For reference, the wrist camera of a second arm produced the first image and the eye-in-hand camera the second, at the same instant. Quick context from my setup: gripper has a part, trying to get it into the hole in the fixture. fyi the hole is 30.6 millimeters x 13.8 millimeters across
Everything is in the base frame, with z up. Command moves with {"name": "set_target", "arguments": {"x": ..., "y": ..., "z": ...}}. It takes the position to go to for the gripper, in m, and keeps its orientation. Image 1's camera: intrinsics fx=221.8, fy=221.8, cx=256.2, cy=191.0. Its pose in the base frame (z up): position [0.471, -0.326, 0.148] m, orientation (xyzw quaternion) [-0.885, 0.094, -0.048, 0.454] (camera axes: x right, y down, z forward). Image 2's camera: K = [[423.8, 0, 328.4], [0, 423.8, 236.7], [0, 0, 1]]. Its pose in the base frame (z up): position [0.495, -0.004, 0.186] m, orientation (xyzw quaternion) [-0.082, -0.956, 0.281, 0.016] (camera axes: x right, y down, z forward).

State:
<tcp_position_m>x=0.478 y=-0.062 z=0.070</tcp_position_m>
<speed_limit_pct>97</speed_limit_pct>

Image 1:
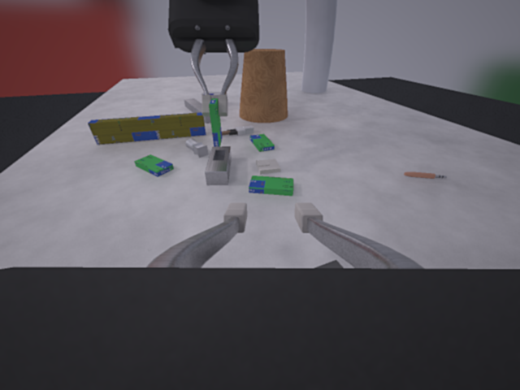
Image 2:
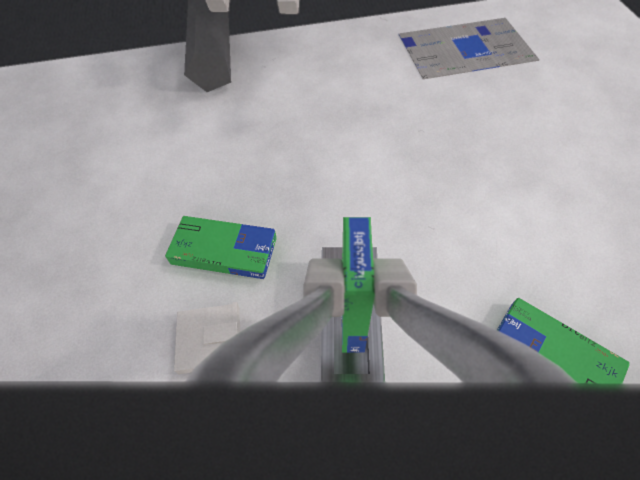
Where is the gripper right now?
x=0.478 y=-0.062 z=0.070
